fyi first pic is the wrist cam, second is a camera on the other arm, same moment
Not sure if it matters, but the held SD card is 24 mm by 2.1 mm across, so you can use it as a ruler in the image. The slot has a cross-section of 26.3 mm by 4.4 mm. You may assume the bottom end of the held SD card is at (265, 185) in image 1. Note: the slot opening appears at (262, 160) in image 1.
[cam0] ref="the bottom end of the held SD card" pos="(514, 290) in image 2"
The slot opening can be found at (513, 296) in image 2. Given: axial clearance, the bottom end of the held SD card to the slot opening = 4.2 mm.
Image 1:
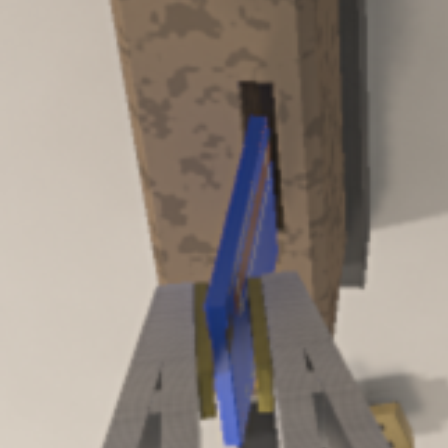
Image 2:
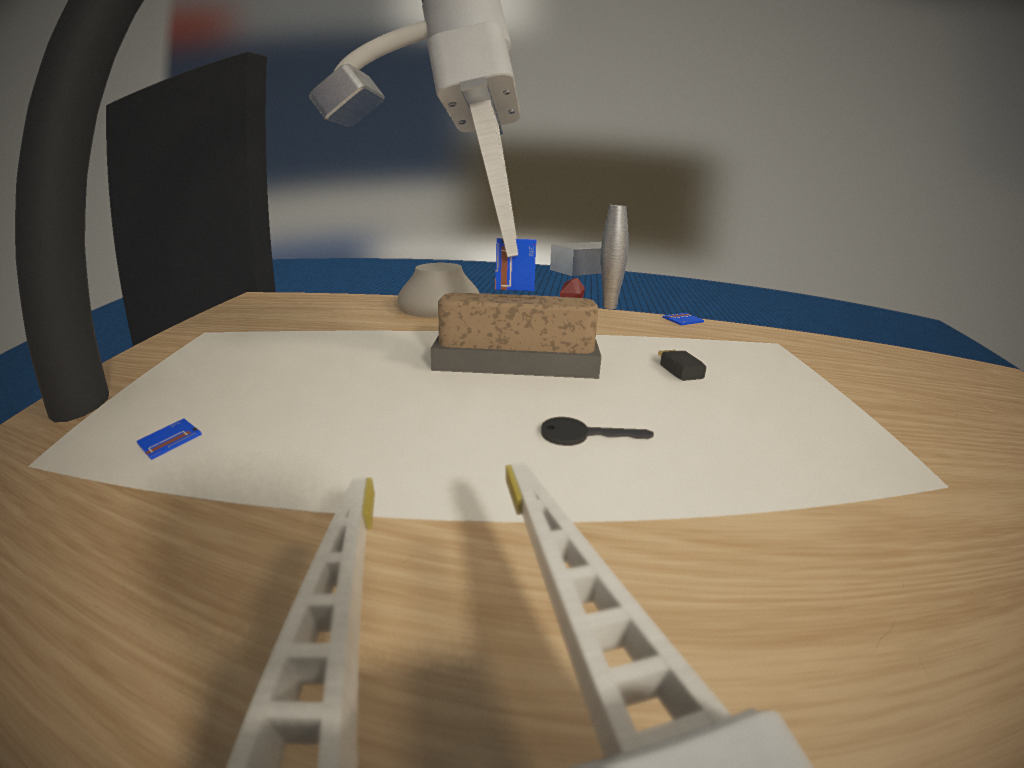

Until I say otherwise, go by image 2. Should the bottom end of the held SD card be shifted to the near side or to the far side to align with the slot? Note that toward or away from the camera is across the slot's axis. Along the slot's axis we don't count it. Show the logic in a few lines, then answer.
Image 2: leading end at (514, 290), slot at (513, 296)
Image 1: leading end at (265, 185), slot at (262, 160)
Let g be the gap along the axis, d the offset away from image 2's camera, and s the offset to the right in image 2
s ≈ 0.8 mm
In image 2 it looks 4.2 mm out along the axis: 0.97 g + 0.25 d = 4.2
In image 1 it looks 1.0 mm across the axis (right is positive): 0.96 d + 0.27 s = 1.0
Solving: g = 4.1 mm, d = 0.8 mm
So: near side
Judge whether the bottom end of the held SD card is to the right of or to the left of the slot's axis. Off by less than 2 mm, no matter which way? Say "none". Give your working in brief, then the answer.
Leading end at (514, 290), slot at (513, 296)
Gap along the axis ≈ 4.2 mm
Pushed straight in, it lands at (514, 296)
Its miss has a component of 1.3 px right
Scale that way ≈ 1.61 px/mm
Offset = 1.3 / 1.61 = 0.8 mm
So: none
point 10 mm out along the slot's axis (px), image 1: (251, 211)
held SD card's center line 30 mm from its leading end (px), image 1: (226, 366)
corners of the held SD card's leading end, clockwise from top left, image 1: (250, 115), (267, 115), (278, 250), (263, 250)
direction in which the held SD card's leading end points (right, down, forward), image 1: [0.04, -0.59, 0.81]
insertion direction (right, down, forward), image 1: [0.04, -0.59, 0.81]
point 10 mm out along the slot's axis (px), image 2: (513, 281)
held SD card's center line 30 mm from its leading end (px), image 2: (516, 242)
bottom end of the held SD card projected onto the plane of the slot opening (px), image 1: (269, 165)
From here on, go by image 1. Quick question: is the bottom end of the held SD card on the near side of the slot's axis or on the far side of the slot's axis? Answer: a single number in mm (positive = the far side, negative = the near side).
0.6
